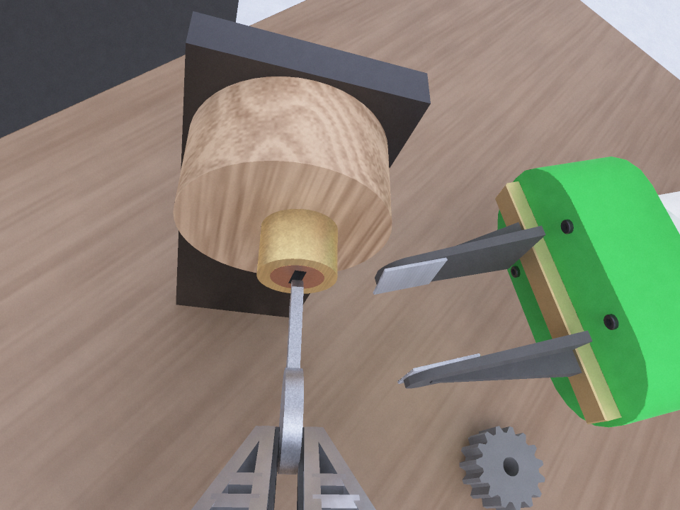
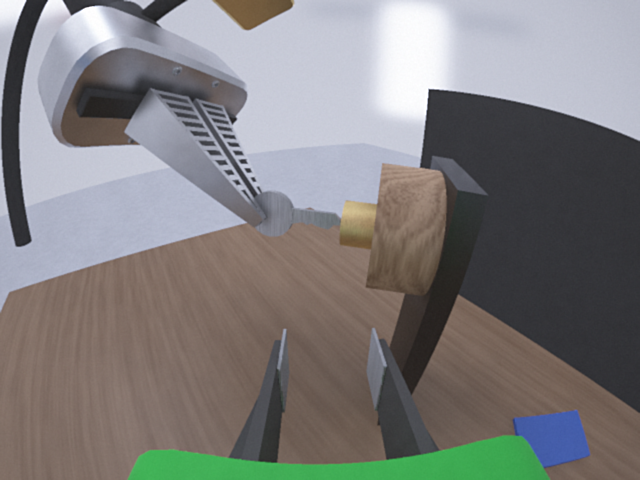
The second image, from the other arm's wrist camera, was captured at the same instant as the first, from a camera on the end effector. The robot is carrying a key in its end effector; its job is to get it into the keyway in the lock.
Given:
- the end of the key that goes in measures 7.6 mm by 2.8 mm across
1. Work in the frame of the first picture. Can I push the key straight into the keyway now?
Not yet. Turn the key 8.2° clockwise, as seen from its tail end. Then push it straight in.

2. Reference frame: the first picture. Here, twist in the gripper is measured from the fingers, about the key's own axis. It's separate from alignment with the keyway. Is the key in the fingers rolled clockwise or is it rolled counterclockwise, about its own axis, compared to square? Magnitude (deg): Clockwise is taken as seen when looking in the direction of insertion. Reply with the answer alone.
Clockwise, 3.4°
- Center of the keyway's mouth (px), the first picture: [297, 277]
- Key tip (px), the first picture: [297, 282]
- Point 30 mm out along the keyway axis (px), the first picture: [290, 400]
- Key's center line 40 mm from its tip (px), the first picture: [288, 455]
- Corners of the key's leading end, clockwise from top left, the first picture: [291, 279], [303, 280], [302, 284], [291, 283]
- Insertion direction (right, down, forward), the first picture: [0.00, -0.88, 0.48]
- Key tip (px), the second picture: [340, 222]
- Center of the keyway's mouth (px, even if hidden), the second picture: [343, 222]
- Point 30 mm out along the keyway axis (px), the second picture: [279, 214]
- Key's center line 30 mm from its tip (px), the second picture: [277, 214]
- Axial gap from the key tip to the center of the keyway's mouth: 1.2 mm
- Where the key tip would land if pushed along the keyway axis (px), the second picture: [343, 222]
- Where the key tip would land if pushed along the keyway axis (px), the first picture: [297, 277]
